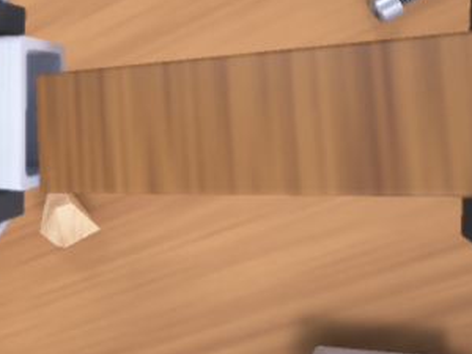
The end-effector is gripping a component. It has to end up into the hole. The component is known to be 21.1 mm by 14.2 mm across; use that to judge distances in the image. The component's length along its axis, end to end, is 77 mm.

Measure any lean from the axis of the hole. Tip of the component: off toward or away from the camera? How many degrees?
Away, 2°
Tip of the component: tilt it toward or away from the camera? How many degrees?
Toward, 2°
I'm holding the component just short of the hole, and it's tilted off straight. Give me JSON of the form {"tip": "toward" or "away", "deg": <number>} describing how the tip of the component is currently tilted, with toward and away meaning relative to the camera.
{"tip": "away", "deg": 2}
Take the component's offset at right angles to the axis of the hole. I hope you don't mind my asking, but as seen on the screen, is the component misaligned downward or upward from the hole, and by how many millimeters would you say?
Downward, 3.8 mm
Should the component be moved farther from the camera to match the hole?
No
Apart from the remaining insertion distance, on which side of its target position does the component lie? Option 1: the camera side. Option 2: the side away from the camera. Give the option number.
2
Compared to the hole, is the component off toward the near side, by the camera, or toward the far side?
Toward the far side, 2.3 mm.
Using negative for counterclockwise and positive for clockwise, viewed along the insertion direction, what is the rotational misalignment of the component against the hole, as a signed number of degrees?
+3°
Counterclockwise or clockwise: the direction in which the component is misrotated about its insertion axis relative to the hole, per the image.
clockwise
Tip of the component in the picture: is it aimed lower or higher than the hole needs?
lower
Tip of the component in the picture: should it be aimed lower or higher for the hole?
higher
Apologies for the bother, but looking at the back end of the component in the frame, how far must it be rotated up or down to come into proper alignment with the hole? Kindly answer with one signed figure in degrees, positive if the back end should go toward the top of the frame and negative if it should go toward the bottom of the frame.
-4°
